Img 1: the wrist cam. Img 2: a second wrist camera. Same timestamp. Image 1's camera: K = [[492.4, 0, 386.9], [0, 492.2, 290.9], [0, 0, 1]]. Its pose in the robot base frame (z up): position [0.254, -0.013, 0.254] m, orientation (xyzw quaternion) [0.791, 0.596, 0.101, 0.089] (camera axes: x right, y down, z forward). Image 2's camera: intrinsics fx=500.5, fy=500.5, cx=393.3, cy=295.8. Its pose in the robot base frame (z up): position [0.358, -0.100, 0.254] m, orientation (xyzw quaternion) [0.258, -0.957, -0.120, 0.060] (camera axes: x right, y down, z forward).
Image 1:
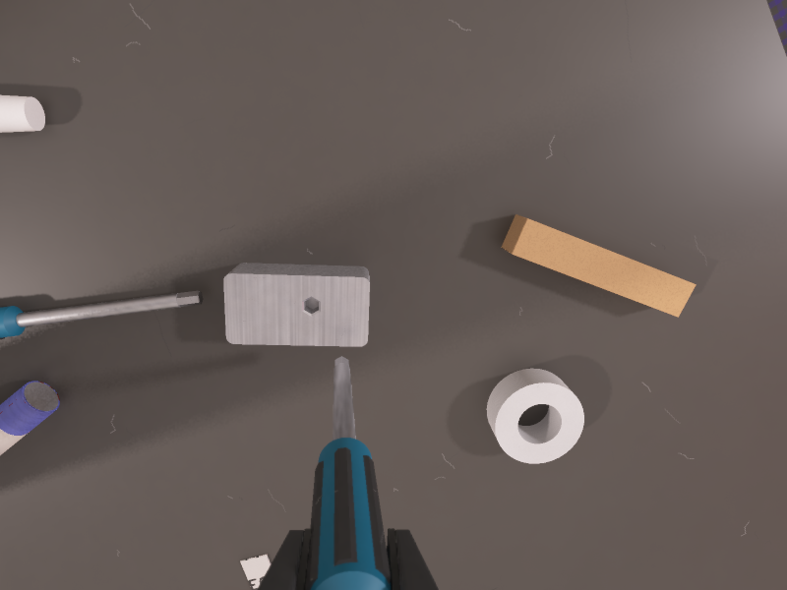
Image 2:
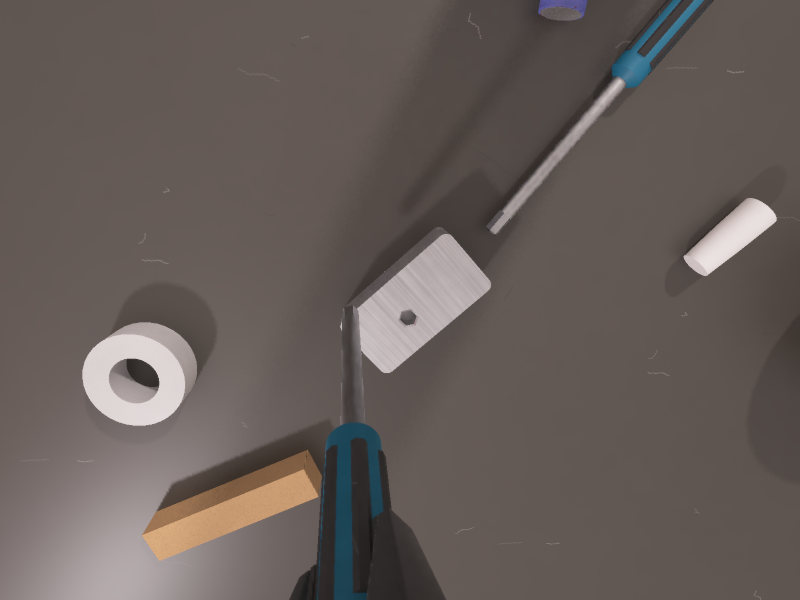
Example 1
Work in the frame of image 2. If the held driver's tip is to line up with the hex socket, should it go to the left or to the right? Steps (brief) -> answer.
Tip at (350, 312), hex socket at (408, 318)
Gap along the axis ≈ 11.8 mm
Pushed straight in, it lands at (351, 304)
Its miss has a component of 55.7 px to the left
Scale that way ≈ 2.29 px/mm
Offset = 55.7 / 2.29 = 24.3 mm
Answer: Right
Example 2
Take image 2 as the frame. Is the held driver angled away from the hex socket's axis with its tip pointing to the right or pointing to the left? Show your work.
Tip at (350, 312)
50 mm back along its center line: (351, 373)
If it were straight, that would be at (345, 358)
The difference has a component of 4.3 px to the right
At about 3.17 px/mm, that's 4.3 / 3.17 = 1.4 mm
Its back end leans asin(1.4 / 50) = 2° that way, so its tip points to the left
Answer: Left
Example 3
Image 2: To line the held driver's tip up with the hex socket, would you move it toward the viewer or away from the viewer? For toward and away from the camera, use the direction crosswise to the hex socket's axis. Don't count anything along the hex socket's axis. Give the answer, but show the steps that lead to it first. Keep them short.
Image 2: tip at (350, 312), hex socket at (408, 318)
Image 1: tip at (341, 363), hex socket at (311, 306)
Let g be the gap along the axis, d the offset away from image 2's camera, and s the offset to the right in image 2
s ≈ -24.3 mm
In image 2 it looks -8.7 mm out along the axis: 0.31 g + 0.93 d + 0.17 s = -8.7
In image 1 it looks 19.3 mm out along the axis: 0.3 g - 0.9 d - 0.32 s = 19.3
Solving: g = 11.8 mm, d = -8.9 mm
Answer: Away
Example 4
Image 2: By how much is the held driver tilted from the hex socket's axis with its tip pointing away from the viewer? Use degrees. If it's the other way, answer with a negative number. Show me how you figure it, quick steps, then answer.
If it were straight, the held driver would be seen about 17° from end-on
It's seen about 23° from end-on
Its back end leans 23 - 17 = 6° away from the viewer, so its tip points toward the viewer
Answer: -6
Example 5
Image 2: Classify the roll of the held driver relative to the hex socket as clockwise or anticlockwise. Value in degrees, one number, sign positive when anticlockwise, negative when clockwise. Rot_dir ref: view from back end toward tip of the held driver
0
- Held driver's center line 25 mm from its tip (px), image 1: (342, 383)
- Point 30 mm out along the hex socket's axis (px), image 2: (415, 342)
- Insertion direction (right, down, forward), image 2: [-0.05, -0.26, 0.96]
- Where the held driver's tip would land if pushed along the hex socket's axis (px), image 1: (342, 352)
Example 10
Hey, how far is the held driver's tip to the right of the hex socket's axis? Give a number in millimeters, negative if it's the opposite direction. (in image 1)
+17.6
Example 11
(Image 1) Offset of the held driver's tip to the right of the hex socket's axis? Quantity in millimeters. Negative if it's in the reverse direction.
+17.6
